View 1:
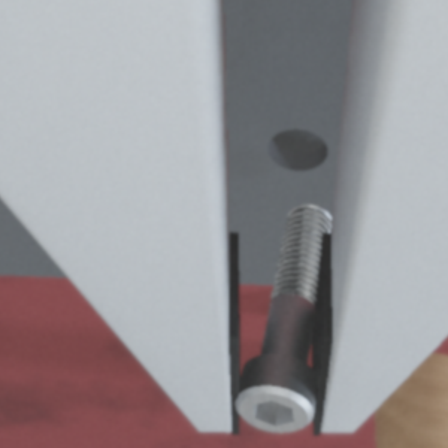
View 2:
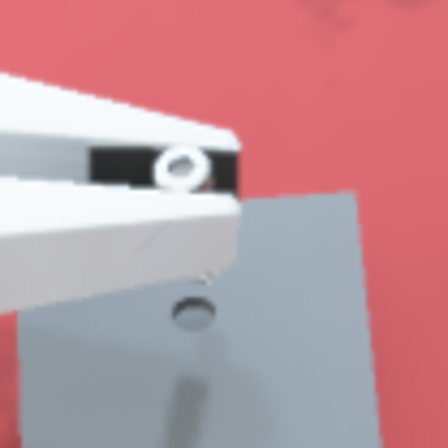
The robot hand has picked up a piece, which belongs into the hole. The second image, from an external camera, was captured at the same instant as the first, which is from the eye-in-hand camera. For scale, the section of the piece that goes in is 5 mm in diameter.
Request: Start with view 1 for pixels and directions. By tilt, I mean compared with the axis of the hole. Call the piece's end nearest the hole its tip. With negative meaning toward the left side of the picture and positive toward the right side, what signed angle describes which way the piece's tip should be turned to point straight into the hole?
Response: -5°
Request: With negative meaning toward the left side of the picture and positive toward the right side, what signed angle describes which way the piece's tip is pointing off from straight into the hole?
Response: +5°
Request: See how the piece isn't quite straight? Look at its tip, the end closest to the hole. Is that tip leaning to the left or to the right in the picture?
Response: Right
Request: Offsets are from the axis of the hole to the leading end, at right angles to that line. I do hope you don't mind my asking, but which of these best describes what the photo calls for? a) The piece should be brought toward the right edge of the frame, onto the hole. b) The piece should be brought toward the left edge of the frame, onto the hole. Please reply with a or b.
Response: b
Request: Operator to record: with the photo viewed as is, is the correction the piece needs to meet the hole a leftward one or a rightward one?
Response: Leftward
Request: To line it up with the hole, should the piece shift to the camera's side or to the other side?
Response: the camera's side
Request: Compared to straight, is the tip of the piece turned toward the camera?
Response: No
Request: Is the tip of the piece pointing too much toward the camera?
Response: No
